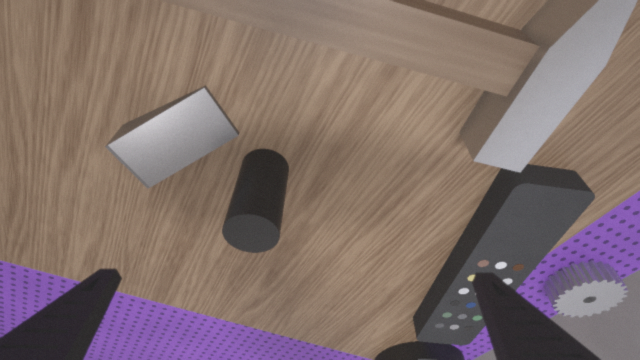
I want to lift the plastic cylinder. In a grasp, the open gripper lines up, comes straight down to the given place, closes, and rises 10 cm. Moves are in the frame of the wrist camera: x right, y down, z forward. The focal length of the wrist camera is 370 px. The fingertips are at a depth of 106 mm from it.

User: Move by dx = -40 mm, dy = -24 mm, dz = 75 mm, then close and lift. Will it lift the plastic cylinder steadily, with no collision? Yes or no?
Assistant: No

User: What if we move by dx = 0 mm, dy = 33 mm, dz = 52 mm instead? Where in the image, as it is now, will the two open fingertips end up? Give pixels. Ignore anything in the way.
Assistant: (184, 318) and (422, 321)

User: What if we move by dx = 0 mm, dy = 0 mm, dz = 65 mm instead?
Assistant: (194, 238) and (415, 240)
